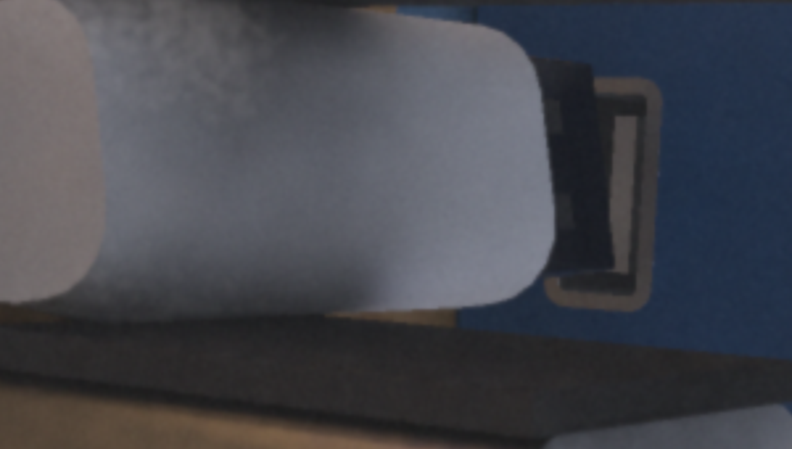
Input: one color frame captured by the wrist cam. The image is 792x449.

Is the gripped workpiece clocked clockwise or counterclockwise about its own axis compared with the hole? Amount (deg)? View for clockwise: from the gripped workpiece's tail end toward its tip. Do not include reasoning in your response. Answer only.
counterclockwise, 10°
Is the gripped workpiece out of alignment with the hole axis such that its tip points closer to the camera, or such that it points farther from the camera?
closer
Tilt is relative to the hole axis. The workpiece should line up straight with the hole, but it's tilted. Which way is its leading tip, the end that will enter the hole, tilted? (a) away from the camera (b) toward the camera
b
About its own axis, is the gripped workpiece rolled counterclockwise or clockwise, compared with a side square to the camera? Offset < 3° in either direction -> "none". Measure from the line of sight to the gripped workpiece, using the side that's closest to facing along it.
counterclockwise
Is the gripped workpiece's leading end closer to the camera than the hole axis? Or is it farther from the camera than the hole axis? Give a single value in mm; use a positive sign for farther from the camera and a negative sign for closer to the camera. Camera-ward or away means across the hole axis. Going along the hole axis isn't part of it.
-1.0
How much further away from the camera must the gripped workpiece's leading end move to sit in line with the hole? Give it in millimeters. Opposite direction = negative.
1.0
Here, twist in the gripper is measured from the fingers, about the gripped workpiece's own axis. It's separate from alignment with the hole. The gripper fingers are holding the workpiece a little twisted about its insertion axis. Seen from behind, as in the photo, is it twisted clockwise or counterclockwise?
Counterclockwise
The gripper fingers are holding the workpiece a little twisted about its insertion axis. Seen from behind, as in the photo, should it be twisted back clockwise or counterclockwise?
Clockwise
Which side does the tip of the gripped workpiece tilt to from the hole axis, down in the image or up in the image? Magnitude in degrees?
up, 1°
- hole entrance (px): (602, 193)
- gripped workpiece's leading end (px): (569, 171)
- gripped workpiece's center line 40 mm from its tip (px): (149, 153)
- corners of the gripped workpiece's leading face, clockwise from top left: (523, 76), (593, 62), (618, 269), (546, 278)
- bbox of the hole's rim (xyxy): [558, 92, 647, 296]
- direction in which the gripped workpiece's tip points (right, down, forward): [0.67, 0.00, 0.74]
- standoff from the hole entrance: 8.6 mm
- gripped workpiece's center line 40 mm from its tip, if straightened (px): (241, 144)
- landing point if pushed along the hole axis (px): (619, 175)
